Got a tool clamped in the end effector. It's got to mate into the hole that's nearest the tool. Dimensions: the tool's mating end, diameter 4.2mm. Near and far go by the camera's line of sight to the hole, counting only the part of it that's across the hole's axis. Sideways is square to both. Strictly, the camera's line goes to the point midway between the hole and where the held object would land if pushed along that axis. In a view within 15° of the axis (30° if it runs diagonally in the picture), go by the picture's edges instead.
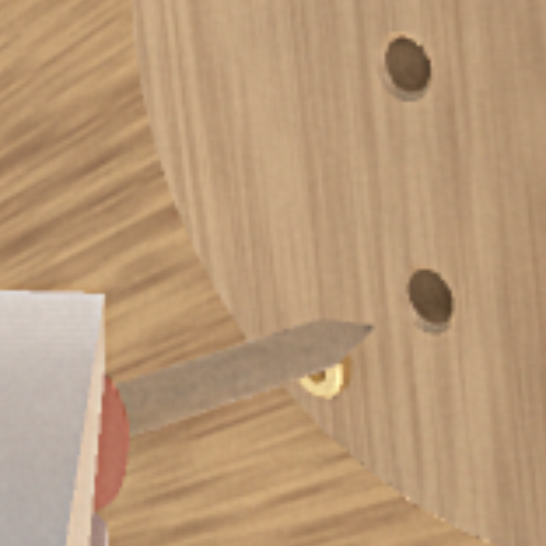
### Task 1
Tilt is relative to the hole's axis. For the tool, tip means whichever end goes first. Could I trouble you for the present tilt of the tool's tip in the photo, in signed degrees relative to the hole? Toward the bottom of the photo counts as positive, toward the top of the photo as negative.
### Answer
+6°
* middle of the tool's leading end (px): (371, 327)
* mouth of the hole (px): (426, 299)
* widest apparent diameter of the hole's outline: 59 px
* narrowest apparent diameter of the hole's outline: 40 px
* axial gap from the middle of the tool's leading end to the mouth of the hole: 7.7 mm
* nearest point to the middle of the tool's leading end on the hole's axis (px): (372, 326)
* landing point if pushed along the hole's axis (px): (424, 300)
